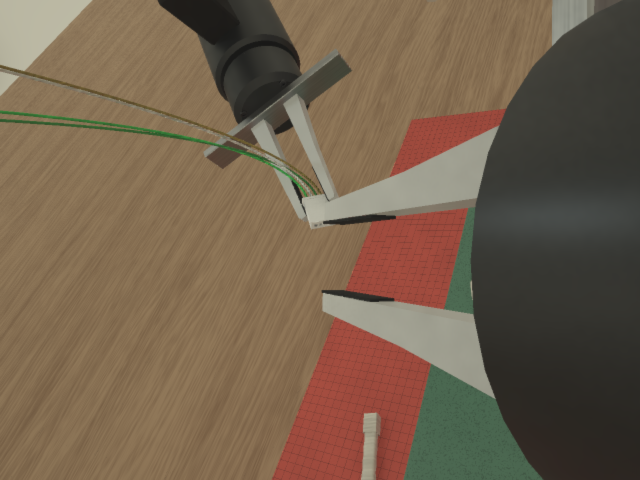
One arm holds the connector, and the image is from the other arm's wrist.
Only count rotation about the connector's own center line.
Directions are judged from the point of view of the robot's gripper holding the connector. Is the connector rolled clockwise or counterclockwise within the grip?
counterclockwise

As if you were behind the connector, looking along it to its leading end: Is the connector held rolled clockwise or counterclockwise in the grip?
counterclockwise

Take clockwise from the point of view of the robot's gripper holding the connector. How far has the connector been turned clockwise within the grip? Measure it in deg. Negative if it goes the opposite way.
-32
